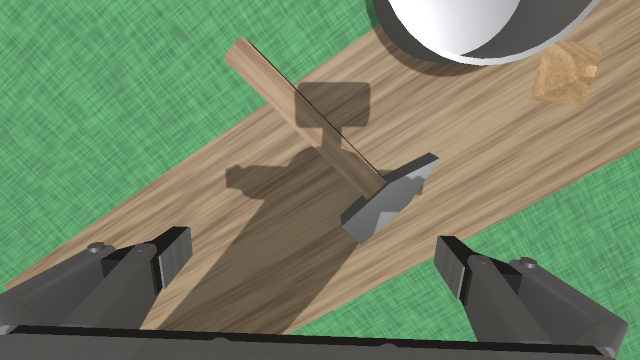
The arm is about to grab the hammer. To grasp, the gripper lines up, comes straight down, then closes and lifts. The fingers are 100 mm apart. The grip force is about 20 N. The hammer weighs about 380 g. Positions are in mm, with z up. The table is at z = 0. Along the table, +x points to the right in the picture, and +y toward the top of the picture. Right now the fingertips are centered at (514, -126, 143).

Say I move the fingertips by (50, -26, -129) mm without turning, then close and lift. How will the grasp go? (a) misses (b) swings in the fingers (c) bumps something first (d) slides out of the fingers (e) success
e

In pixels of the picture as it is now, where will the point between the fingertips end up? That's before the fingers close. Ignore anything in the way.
(377, 198)
